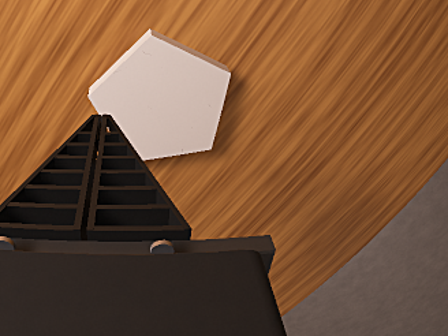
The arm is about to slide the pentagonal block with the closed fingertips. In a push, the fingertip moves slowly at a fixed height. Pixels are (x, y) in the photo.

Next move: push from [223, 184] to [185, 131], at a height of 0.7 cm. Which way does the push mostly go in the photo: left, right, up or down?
up

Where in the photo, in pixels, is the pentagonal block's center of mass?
[162, 101]

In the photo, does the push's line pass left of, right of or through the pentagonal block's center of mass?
Through it

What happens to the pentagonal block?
It slides along with almost no turn.
